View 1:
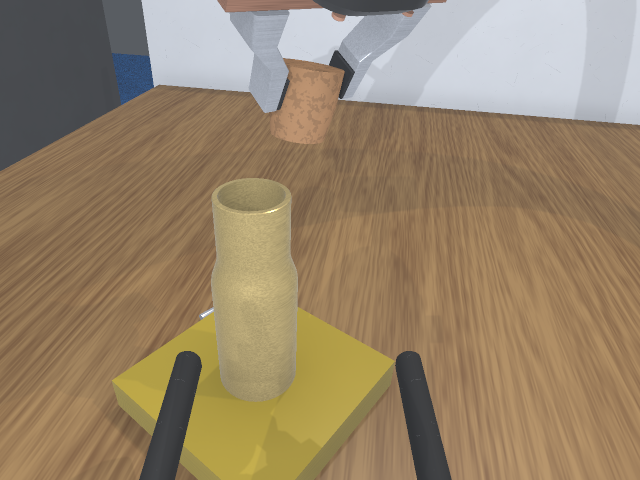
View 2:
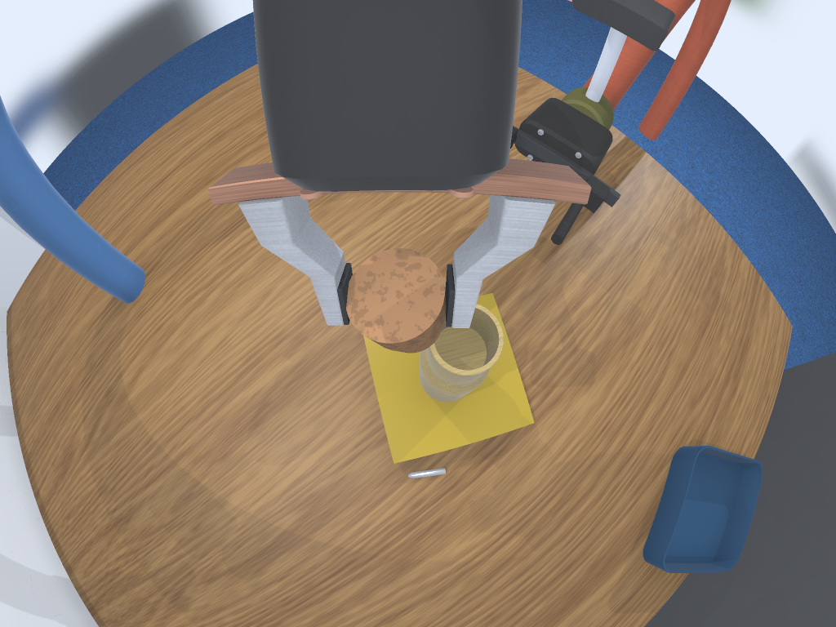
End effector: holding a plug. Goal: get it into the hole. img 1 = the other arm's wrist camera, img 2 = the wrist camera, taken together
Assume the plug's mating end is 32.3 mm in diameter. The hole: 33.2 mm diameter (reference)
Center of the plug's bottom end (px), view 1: (297, 135)
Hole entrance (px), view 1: (251, 194)
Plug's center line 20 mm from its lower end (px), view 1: (303, 94)
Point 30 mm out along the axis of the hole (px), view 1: (249, 135)
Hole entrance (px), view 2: (466, 337)
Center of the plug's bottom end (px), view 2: (411, 322)
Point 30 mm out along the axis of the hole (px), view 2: (476, 318)
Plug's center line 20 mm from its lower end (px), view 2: (401, 306)
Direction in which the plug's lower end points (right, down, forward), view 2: [0.17, 0.32, 0.93]
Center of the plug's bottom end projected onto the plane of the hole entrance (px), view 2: (412, 337)
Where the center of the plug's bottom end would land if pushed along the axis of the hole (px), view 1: (296, 181)
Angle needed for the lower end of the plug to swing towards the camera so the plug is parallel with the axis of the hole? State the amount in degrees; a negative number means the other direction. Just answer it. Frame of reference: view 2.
2
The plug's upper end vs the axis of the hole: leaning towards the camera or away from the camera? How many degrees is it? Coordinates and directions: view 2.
2 degrees towards
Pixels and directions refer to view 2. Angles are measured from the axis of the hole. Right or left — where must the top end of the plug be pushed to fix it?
It must be pushed to the right.
